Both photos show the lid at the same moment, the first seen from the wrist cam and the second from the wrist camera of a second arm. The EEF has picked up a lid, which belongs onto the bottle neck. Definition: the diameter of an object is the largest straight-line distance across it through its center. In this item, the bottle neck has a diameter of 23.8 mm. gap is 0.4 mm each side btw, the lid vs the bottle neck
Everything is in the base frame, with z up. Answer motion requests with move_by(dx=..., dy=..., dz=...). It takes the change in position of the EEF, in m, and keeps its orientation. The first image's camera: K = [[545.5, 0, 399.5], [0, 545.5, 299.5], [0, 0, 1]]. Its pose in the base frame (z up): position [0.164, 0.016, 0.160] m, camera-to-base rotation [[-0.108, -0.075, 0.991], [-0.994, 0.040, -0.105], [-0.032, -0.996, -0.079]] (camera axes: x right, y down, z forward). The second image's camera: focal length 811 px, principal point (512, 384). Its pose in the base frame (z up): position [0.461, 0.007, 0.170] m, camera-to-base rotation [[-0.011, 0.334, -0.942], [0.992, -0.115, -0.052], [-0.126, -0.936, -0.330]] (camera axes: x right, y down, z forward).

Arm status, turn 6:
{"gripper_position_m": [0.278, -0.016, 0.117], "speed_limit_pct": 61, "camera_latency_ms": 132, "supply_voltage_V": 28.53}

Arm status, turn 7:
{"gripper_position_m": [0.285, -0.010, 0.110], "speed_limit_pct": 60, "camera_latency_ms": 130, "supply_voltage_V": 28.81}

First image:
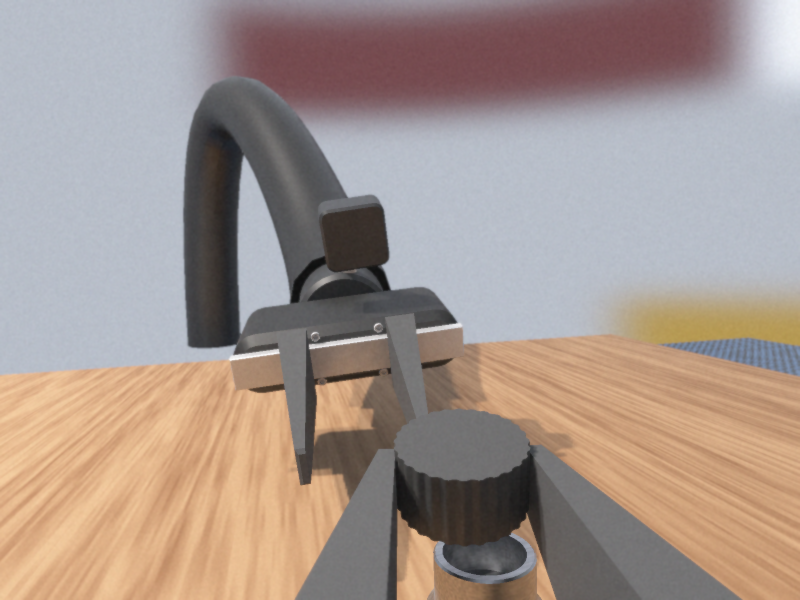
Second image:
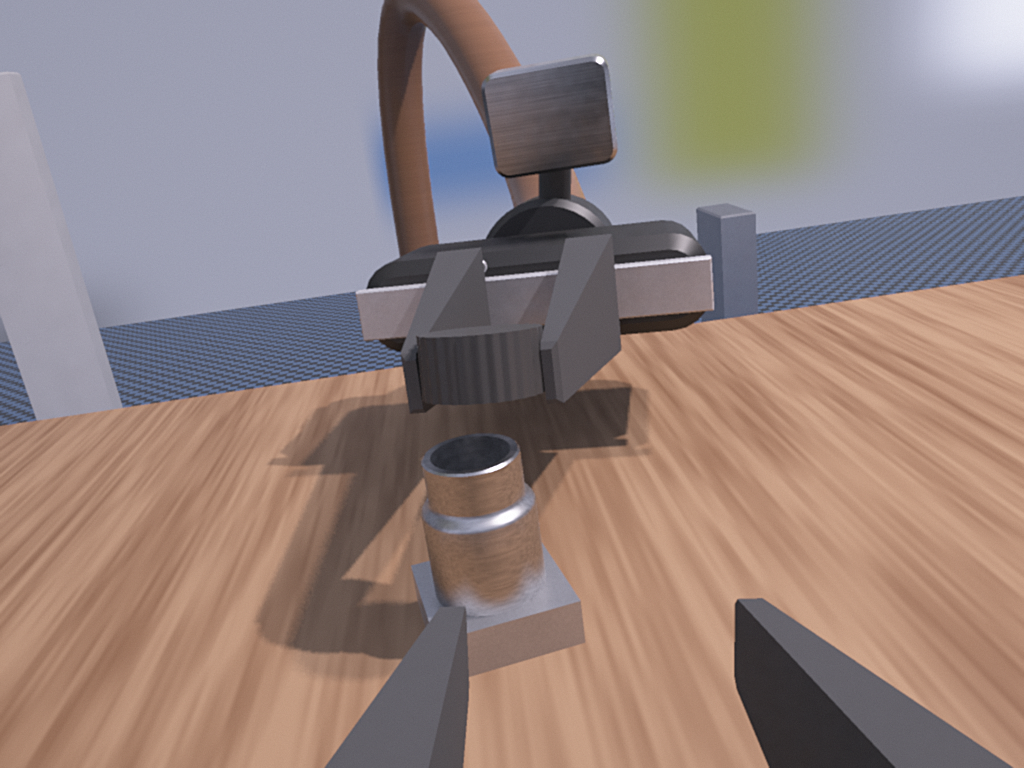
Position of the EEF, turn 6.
[0.278, -0.016, 0.117]
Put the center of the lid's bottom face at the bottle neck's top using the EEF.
move_by(dx=0.002, dy=-0.005, dz=-0.014)
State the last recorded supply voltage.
28.81 V
